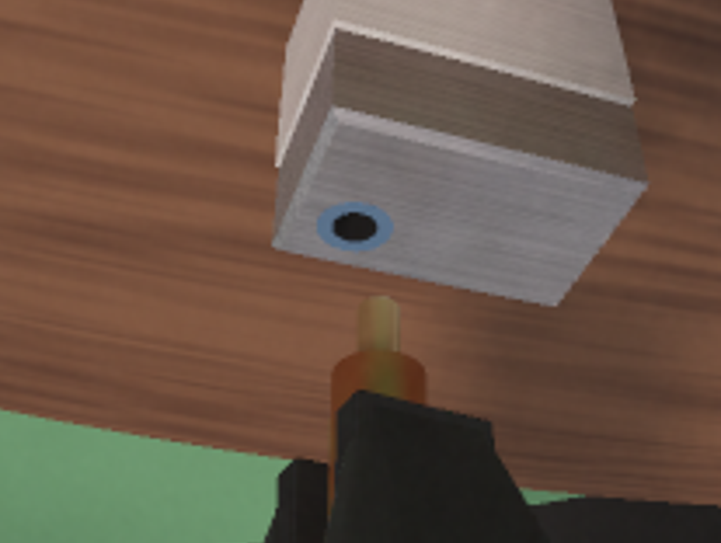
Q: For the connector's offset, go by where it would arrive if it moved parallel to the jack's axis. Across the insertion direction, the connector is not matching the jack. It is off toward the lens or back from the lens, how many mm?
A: Back from the lens, 2 mm.
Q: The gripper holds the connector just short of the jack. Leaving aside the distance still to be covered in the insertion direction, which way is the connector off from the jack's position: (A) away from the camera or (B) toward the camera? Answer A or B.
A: A
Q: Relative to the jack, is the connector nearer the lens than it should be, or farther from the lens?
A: Farther
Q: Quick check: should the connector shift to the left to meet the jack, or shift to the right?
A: It should shift to the left.
